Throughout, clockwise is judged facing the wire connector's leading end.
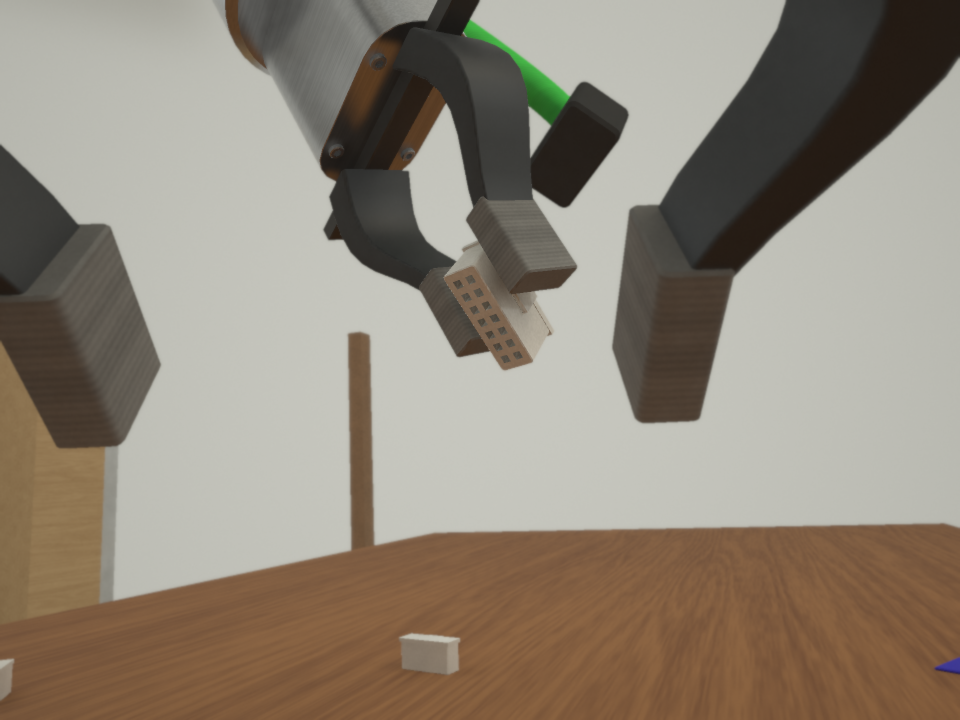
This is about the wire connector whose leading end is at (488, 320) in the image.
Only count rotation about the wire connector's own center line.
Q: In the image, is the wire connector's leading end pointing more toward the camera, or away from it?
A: Toward

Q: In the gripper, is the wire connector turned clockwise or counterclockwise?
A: Clockwise
